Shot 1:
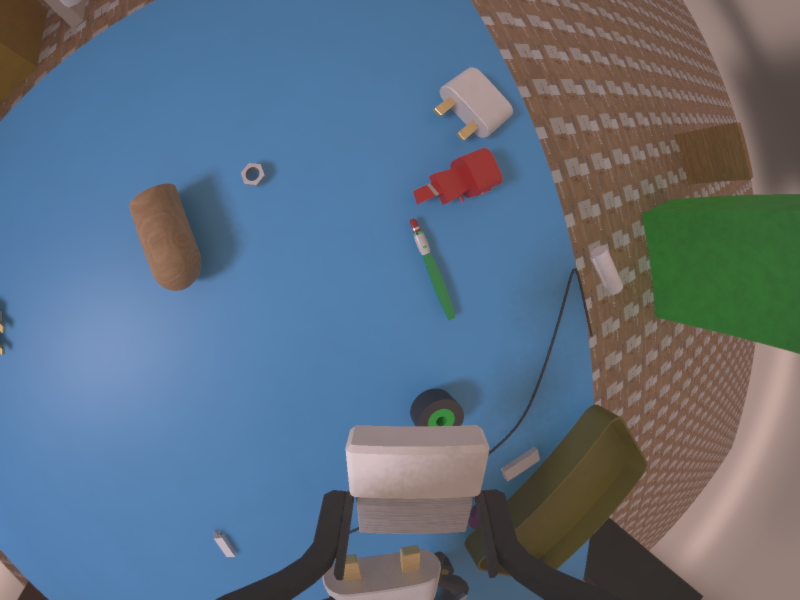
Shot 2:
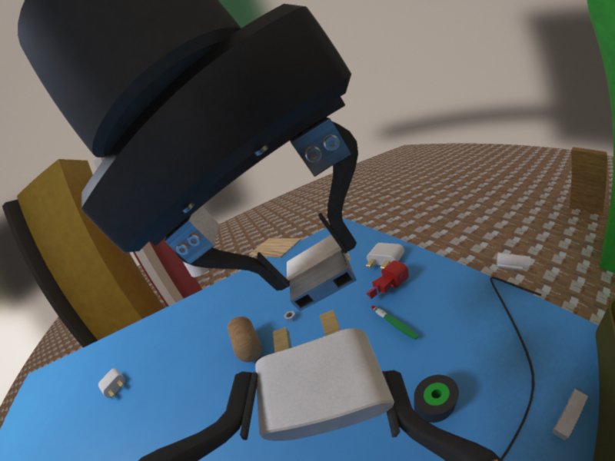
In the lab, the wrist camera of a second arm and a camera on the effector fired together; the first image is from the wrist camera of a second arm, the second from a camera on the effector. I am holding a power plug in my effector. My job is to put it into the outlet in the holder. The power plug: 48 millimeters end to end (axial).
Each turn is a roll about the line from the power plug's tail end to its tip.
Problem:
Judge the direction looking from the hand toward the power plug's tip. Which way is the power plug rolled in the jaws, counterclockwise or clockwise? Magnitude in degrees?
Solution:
21.1° counterclockwise

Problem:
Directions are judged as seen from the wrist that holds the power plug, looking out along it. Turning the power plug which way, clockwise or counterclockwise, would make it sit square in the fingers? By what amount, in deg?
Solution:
21.1° clockwise

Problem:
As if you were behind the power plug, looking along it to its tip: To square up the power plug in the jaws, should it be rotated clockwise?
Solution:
yes
